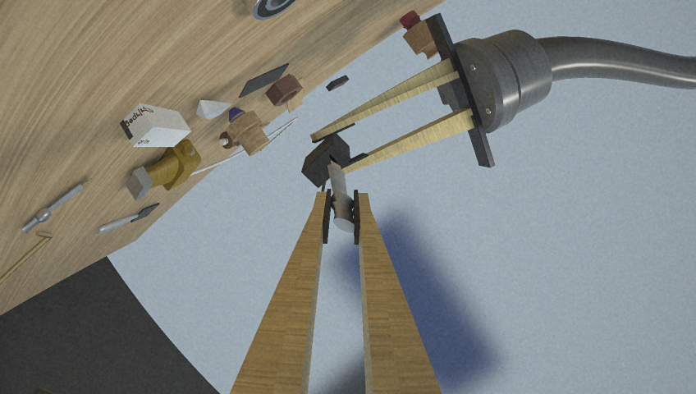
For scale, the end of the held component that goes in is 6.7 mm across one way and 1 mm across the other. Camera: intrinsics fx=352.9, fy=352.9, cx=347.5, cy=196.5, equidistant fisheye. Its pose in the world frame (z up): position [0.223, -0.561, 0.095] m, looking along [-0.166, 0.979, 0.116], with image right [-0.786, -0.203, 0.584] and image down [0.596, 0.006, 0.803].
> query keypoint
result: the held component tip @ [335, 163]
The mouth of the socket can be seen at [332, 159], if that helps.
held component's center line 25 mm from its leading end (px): [338, 183]
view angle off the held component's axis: 23.0°
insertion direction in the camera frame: [-0.02, -0.42, 0.91]
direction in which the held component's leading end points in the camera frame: [-0.10, -0.47, 0.88]
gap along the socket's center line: 21 mm
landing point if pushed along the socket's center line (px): [335, 152]
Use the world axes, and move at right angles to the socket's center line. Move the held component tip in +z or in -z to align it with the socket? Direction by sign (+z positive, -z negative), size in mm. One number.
2
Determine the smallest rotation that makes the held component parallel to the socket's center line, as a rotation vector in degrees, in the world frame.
[5, 2, 1]
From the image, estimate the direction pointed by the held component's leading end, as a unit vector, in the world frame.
[-0.35, 0.88, -0.33]
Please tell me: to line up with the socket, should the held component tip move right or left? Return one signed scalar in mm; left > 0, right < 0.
1
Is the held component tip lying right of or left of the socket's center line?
right
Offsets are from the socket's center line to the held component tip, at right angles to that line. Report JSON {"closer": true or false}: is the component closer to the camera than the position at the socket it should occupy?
{"closer": true}
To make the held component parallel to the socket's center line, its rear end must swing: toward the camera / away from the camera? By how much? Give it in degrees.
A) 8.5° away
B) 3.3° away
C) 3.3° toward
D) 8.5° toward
C
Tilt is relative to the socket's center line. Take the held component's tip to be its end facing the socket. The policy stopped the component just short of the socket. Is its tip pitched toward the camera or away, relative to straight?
Its tip is pitched toward the camera.
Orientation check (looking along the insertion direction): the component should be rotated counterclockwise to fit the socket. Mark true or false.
False
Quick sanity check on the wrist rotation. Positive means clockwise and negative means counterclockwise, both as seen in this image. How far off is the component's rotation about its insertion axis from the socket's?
-13.2°
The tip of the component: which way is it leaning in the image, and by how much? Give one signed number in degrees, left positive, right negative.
4.6°
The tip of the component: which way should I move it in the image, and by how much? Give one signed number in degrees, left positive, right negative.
-4.6°
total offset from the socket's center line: 5 mm
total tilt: 5.6°
